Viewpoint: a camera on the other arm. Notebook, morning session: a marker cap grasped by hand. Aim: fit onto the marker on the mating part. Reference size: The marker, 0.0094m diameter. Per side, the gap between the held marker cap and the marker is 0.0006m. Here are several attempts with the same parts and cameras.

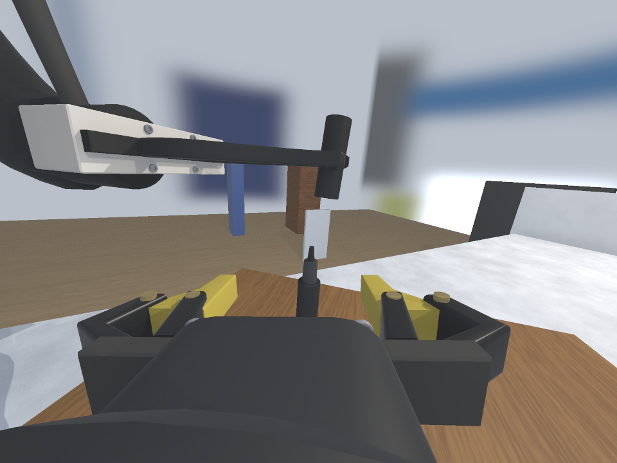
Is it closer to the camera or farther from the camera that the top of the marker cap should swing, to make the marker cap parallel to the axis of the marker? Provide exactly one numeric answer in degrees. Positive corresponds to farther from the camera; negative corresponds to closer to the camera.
-4

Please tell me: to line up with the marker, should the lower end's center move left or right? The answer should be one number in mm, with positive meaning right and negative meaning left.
-6.2

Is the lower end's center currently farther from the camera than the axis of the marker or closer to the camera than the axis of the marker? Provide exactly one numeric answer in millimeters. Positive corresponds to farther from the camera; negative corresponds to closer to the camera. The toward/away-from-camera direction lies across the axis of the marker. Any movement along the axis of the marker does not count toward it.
+0.6

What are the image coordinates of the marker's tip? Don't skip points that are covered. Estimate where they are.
[311, 246]

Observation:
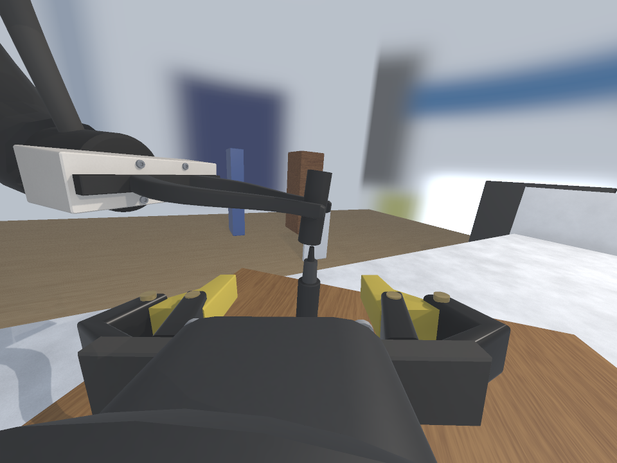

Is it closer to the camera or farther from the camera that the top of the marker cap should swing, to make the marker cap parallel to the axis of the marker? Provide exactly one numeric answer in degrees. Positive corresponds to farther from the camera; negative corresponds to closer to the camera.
-2

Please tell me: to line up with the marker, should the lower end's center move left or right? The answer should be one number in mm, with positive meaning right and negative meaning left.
+1.8

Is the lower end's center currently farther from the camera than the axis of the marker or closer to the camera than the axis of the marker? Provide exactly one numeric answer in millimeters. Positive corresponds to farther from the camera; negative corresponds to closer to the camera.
+0.3

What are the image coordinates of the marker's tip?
[311, 246]

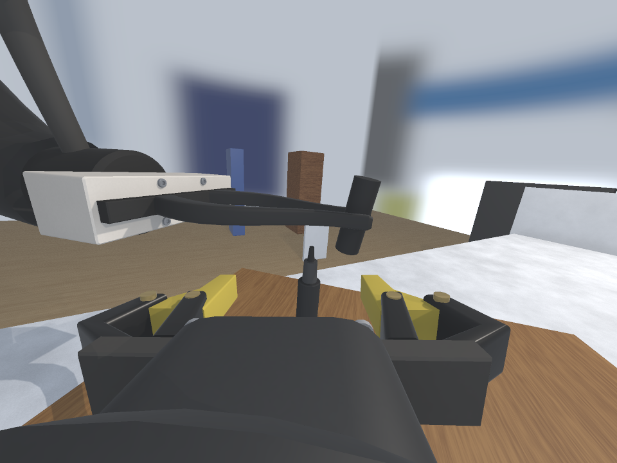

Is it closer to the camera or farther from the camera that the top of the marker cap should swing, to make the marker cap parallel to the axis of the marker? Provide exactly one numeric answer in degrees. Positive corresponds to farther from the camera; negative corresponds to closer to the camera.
+6

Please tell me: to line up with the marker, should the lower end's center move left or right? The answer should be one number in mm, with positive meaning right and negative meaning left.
-21.0

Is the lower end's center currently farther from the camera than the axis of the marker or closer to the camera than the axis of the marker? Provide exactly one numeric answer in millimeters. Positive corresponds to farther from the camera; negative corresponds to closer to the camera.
-2.0

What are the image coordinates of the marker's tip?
[311, 246]

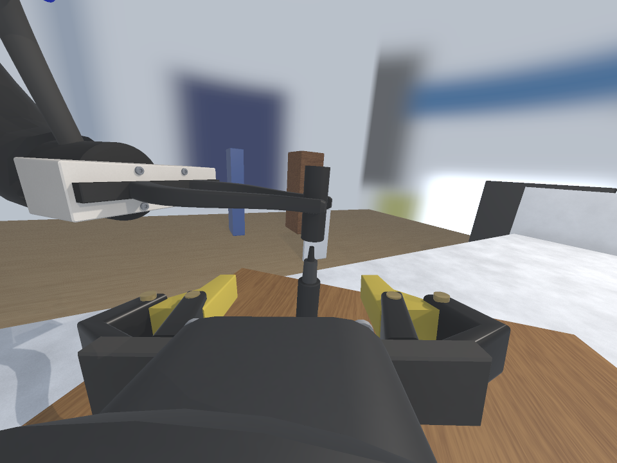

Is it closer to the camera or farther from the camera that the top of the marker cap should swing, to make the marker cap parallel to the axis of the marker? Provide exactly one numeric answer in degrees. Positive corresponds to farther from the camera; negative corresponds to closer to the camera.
0

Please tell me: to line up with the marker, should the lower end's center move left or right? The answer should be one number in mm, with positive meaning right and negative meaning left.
0.0

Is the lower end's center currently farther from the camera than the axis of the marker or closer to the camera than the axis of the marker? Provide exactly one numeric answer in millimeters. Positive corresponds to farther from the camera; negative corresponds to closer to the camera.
0.0

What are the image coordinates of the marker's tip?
[311, 246]

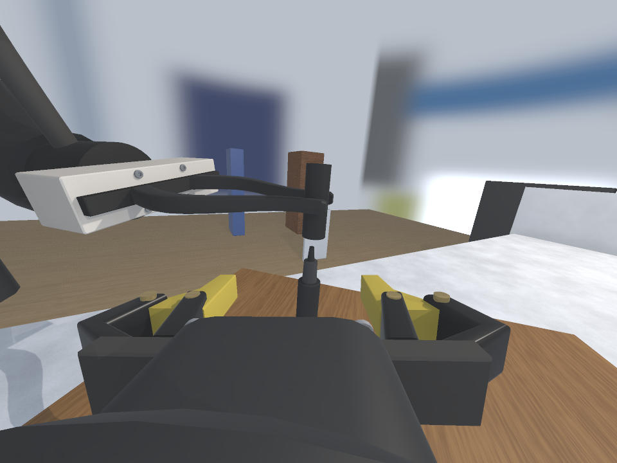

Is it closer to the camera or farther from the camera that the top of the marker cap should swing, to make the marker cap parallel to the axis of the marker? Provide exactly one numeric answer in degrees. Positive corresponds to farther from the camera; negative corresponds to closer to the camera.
0

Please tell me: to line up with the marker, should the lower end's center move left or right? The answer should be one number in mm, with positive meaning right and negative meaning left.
-0.5

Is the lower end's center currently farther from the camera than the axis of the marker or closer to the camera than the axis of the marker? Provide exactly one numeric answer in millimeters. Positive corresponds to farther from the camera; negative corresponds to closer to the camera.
+0.1

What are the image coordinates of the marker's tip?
[311, 246]

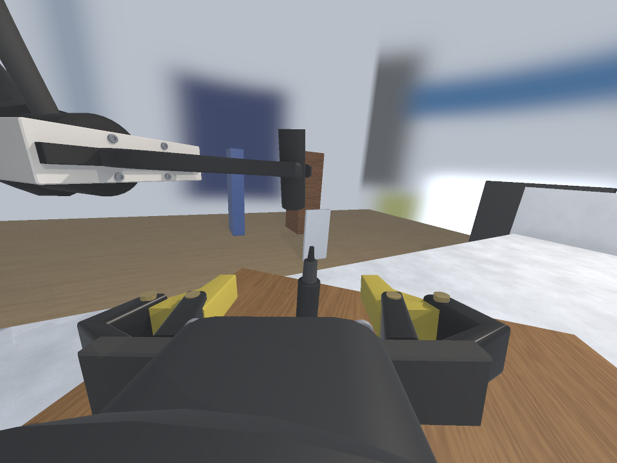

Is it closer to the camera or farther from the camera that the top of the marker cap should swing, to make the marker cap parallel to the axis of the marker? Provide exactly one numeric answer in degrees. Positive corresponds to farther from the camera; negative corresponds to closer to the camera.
+10

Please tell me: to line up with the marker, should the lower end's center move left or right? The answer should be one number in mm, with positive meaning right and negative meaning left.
+12.5

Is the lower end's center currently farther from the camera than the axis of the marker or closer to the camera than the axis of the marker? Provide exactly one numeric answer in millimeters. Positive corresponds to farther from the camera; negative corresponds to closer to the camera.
+4.7

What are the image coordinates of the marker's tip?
[311, 246]

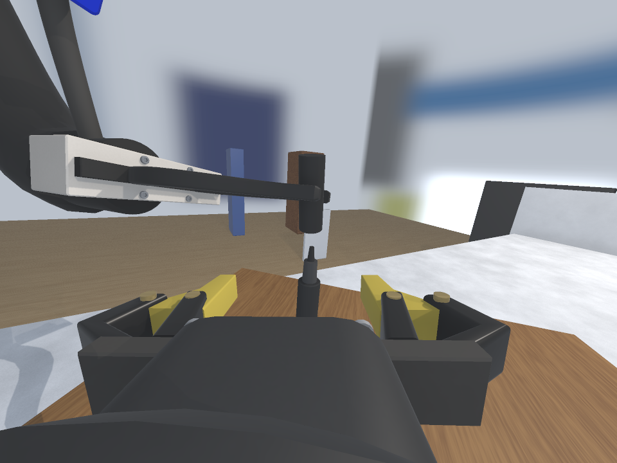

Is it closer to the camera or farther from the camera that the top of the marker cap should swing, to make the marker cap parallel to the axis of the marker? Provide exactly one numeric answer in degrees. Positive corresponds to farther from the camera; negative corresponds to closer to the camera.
+10

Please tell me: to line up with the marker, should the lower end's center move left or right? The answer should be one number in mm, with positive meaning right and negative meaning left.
+1.5

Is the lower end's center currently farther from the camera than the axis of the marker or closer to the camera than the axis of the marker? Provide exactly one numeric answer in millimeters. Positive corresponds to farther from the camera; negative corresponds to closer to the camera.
+0.7

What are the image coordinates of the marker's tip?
[311, 246]

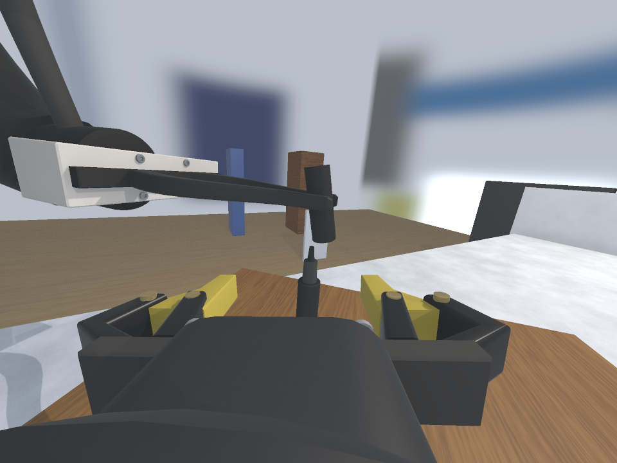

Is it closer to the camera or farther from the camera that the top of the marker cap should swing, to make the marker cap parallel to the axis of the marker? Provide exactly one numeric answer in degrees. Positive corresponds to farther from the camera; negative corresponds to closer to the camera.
+2

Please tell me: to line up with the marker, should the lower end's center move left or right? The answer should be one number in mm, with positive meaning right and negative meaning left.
-7.0

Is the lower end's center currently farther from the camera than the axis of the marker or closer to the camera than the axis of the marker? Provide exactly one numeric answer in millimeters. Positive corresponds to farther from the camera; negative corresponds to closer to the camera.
-1.6

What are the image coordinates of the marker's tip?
[311, 246]
